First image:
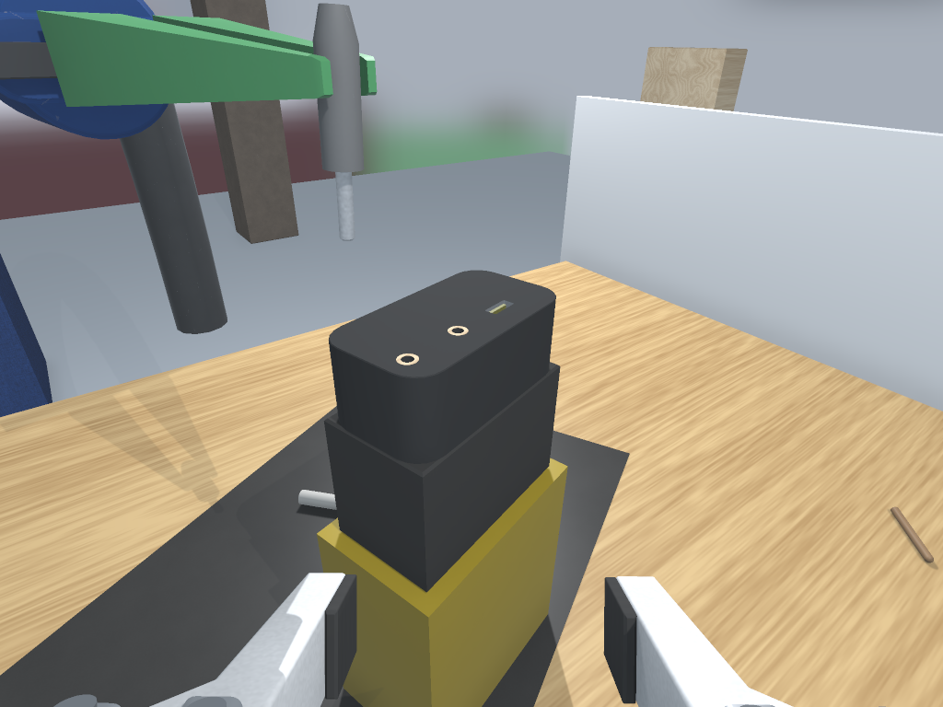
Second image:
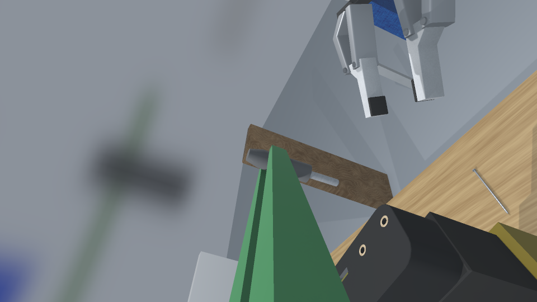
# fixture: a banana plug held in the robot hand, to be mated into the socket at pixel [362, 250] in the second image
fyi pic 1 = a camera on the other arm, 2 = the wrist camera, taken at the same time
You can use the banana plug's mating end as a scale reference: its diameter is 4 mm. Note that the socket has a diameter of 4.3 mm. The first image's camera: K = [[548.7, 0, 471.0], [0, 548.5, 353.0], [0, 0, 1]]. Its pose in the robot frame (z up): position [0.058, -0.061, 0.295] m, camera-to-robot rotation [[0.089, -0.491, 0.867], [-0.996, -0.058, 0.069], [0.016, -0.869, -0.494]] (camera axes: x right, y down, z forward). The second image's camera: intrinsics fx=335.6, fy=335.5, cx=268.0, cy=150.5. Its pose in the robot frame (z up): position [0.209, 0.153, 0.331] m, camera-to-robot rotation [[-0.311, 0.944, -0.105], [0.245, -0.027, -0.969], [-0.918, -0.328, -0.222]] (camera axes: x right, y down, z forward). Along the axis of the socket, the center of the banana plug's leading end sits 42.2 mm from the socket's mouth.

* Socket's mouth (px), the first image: (457, 330)
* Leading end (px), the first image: (347, 239)
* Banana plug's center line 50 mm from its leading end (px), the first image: (334, 16)
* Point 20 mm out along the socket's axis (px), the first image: (458, 277)
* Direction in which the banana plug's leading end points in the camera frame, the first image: [-0.05, 0.88, 0.47]
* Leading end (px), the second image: (337, 183)
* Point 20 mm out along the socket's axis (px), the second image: (335, 241)
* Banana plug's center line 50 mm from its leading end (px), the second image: (251, 155)
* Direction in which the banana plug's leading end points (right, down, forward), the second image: [0.93, 0.30, 0.19]
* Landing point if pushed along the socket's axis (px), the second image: (401, 205)
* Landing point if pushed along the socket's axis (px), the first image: (360, 376)
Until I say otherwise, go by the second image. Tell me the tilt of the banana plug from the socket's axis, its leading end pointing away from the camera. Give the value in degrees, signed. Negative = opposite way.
-2
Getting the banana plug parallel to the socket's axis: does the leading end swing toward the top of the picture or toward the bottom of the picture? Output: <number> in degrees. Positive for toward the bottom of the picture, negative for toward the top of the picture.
1
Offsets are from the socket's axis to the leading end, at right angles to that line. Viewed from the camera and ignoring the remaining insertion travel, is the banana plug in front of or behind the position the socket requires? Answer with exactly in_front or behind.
in_front
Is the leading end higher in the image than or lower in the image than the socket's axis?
Higher
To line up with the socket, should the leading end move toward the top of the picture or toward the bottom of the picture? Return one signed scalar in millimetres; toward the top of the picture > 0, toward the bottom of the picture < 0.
-32.8
